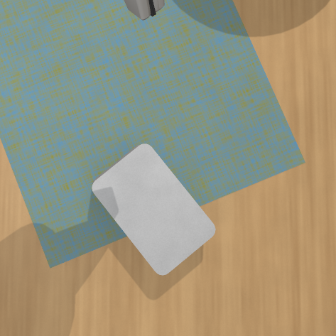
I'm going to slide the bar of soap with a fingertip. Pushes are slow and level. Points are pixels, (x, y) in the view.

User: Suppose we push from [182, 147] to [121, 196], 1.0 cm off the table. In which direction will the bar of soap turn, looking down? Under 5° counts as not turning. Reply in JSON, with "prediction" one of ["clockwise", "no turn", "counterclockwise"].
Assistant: {"prediction": "counterclockwise"}

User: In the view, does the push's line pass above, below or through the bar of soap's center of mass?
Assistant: Above it

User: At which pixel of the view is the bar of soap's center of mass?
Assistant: [150, 205]
